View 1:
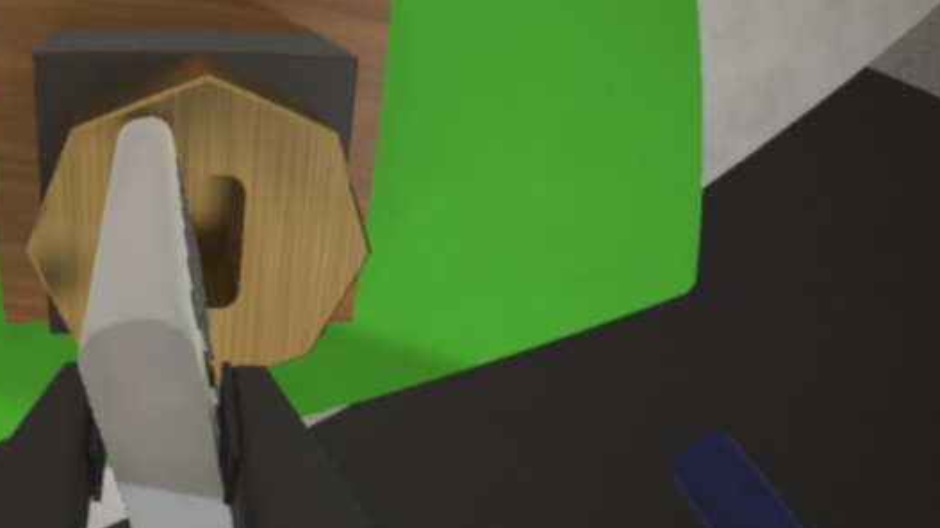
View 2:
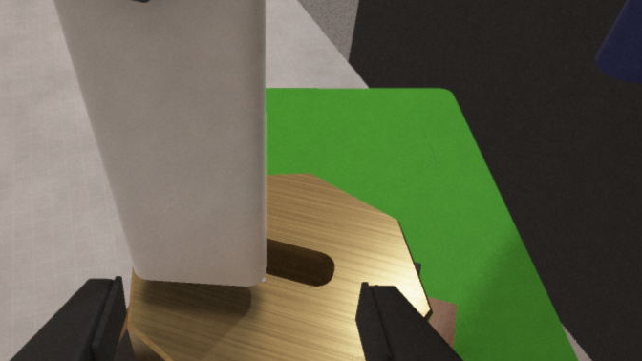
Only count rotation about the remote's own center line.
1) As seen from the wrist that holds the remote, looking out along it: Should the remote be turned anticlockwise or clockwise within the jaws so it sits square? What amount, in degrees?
clockwise, 12.8°
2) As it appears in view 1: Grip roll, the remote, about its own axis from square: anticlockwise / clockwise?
anticlockwise
